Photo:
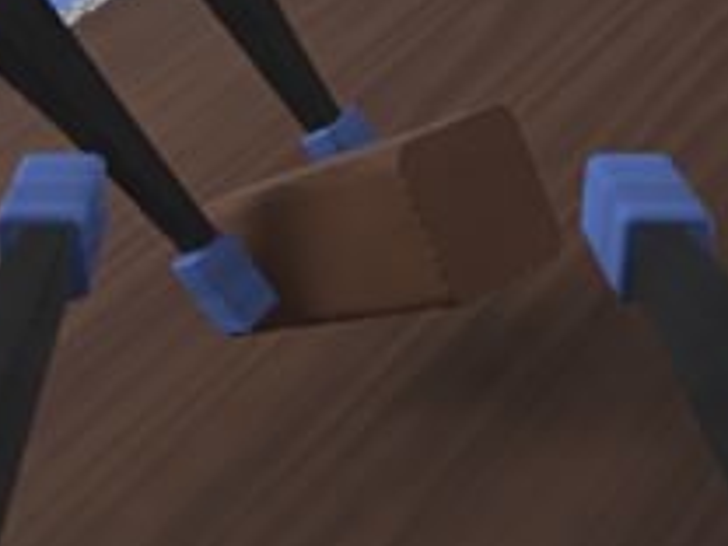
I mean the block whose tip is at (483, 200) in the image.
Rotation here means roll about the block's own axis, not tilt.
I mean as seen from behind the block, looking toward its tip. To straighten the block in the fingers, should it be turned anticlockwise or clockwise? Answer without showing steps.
clockwise

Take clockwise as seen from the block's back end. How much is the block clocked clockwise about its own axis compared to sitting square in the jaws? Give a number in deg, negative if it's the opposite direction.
-17.6
